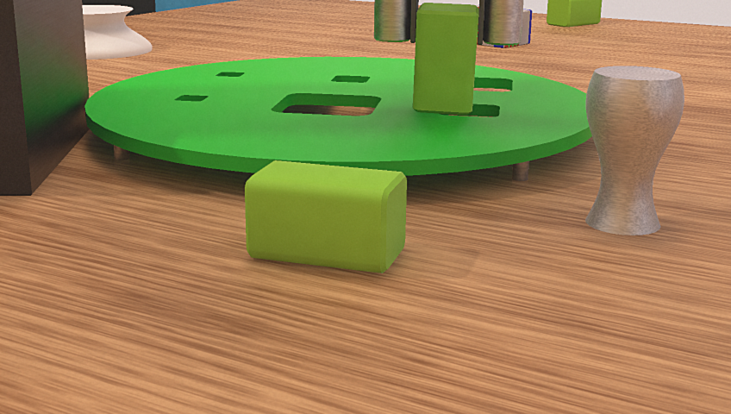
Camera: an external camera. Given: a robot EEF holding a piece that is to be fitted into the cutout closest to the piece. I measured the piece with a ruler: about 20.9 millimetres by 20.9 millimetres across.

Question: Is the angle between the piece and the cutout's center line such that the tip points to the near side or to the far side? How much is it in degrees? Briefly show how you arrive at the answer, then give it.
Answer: If it were straight, the piece would be seen about 78° from end-on
It's seen about 76° from end-on
Its top leans 78 - 76 = 2° to the near side, so its tip points to the far side
Answer: 2° to the far side

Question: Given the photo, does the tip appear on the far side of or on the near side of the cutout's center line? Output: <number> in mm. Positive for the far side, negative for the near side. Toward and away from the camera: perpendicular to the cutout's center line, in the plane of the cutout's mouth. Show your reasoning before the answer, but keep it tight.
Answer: Tip at (443, 107), cutout at (469, 109)
Gap along the axis ≈ 0.6 mm
Pushed straight in, it lands at (442, 108)
Its miss has a component of 0.1 px to the far side
Scale that way ≈ 0.58 px/mm
Offset = 0.1 / 0.58 = 0.2 mm
Answer: 0.2

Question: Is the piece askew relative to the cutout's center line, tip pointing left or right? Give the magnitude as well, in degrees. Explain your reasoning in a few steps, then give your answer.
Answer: Tip at (443, 107)
30 mm back along its center line: (447, 22)
If it were straight, that would be at (446, 22)
The difference has a component of 1.8 px right
At about 2.9 px/mm, that's 1.8 / 2.9 = 0.6 mm
Its top leans asin(0.6 / 30) = 1° that way, so its tip points left
Answer: 1° left
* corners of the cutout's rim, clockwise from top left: (442, 102), (500, 105), (499, 117), (437, 114)
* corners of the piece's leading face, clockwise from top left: (418, 99), (469, 102), (468, 115), (414, 112)
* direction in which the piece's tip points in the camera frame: [-0.03, 0.94, 0.34]
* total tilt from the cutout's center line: 2°
